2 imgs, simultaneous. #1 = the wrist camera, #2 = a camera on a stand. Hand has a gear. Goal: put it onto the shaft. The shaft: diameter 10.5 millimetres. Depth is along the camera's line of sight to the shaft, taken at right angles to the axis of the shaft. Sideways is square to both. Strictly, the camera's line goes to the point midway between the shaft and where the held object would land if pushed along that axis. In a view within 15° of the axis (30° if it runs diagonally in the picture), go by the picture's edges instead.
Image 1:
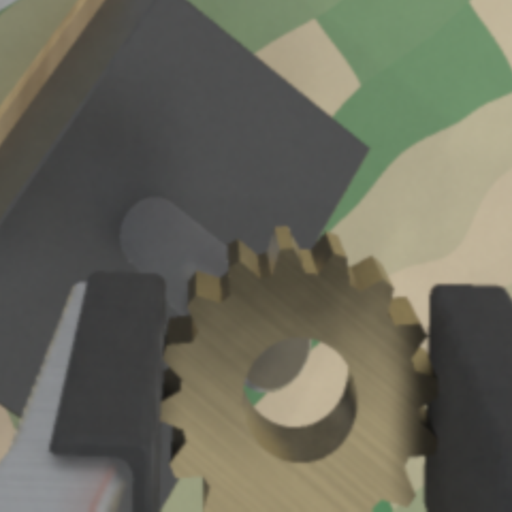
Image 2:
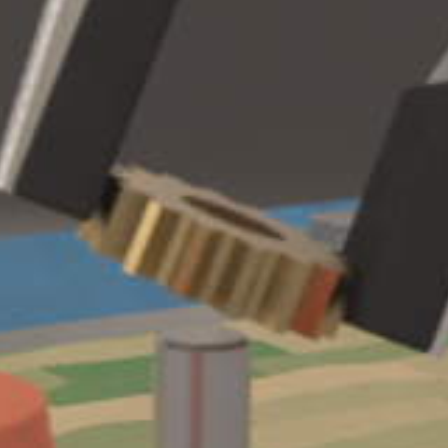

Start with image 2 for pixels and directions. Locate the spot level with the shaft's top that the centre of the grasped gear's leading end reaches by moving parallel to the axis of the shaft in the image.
(205, 334)

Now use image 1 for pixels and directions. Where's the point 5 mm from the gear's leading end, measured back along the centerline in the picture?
(297, 388)

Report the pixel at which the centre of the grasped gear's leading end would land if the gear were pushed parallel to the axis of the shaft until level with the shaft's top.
(272, 347)

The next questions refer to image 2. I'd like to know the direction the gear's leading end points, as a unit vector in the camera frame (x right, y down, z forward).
[-0.38, 0.92, 0.07]

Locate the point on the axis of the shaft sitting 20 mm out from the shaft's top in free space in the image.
(205, 147)

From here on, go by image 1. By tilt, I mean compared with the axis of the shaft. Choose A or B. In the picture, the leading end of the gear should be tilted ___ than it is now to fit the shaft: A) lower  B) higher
A

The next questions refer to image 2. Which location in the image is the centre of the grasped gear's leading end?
(206, 283)

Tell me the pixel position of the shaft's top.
(203, 334)

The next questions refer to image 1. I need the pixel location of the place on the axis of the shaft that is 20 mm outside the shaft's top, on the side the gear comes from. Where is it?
(362, 427)

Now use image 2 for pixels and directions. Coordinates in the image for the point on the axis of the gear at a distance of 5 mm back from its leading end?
(224, 239)

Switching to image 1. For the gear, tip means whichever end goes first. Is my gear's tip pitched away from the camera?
Yes.

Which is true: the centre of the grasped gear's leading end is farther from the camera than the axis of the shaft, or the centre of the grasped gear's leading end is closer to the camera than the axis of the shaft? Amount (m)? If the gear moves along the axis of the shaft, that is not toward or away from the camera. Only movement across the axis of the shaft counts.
Closer, 0.0001 m

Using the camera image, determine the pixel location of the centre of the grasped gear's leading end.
(293, 367)

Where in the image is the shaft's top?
(274, 346)
